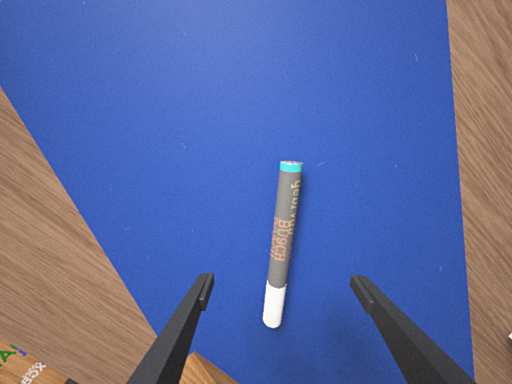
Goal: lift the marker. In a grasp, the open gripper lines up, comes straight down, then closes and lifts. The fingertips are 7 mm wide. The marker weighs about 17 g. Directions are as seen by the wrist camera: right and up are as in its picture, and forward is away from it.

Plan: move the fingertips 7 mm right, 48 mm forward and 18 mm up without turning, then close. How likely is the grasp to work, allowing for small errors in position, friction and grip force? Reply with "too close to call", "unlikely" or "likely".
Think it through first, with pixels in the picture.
Open fingertips: [237, 226] and [328, 226]
Their height above the table: 7 mm
Way in: clear.
The fingers overlap it by 9 mm from their tips.
Width at the pads: 16 mm
Once gripped, the pads press on it head-on.
Weight: about 17 g
Center of mass: [280, 250], 21 mm horizontally from the middle of where it's gripped
The pads can hold that.
Answer: likely

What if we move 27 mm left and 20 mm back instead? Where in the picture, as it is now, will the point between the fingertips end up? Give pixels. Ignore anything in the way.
[221, 300]

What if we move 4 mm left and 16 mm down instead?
[273, 310]

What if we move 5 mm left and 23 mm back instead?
[277, 304]

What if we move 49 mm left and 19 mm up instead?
[186, 242]
